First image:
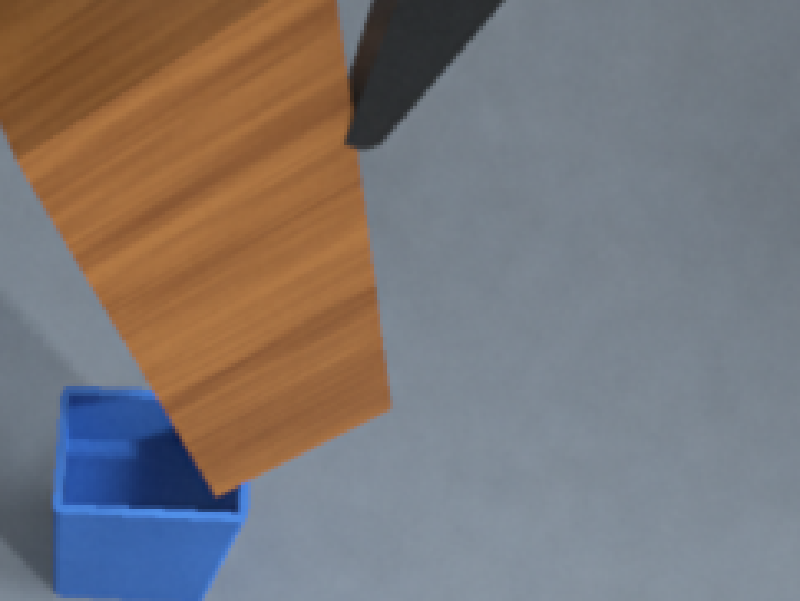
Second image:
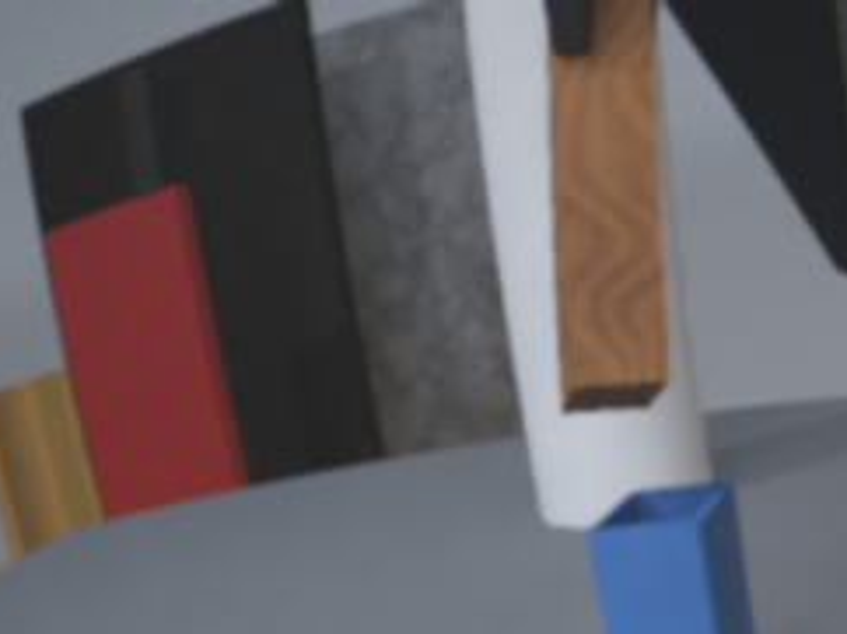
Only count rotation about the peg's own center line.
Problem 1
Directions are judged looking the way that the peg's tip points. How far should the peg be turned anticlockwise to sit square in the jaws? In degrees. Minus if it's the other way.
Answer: -27

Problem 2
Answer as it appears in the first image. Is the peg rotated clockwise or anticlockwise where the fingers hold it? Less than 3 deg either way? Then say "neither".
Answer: Anticlockwise
